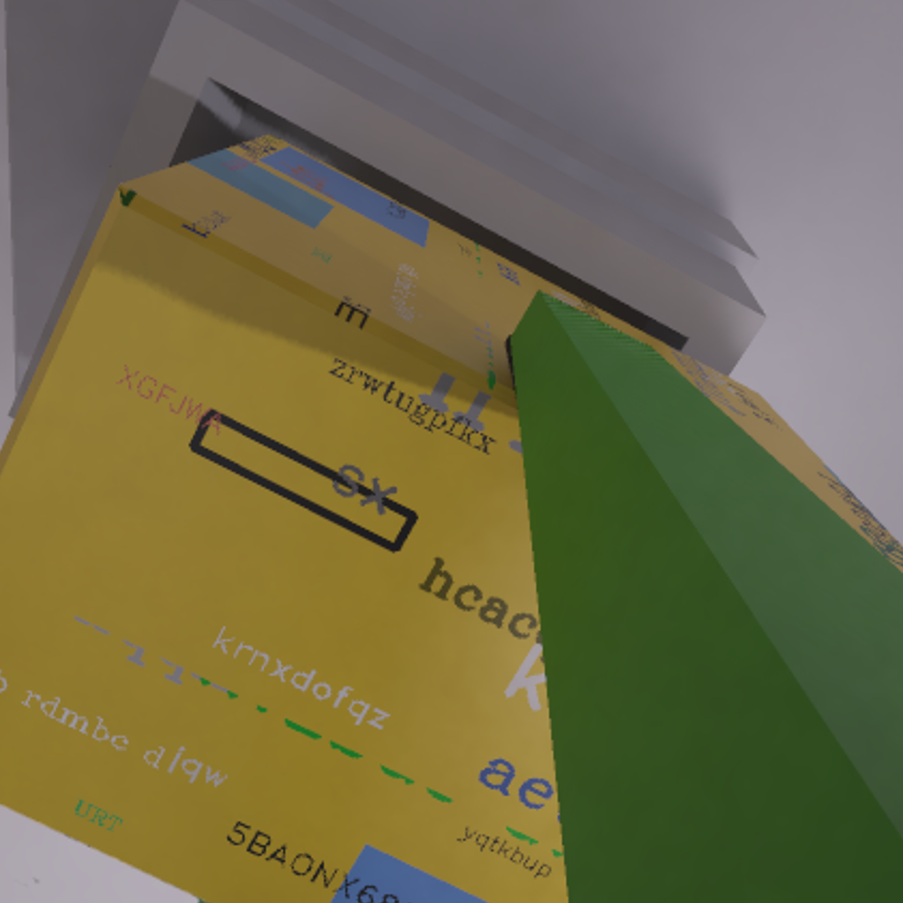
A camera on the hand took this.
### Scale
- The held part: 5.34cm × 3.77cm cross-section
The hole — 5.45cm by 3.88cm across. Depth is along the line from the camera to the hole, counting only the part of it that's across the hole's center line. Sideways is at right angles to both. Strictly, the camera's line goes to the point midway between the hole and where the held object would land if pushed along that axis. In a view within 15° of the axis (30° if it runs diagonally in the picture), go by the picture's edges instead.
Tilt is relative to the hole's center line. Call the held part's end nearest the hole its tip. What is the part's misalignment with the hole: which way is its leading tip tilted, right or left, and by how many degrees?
Left, 4 degrees
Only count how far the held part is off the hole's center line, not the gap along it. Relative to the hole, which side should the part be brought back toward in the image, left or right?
Left
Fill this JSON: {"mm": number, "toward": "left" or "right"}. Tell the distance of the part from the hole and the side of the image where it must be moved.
{"mm": 8.5, "toward": "left"}
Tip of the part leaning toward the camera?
No
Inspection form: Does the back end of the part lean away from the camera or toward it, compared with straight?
The back end leans 5° toward the camera.
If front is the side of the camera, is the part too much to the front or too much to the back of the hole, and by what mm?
Too much to the back, 0.9 mm.
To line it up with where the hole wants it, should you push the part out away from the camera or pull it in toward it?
Pull in
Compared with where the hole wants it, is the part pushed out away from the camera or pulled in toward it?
Pushed out
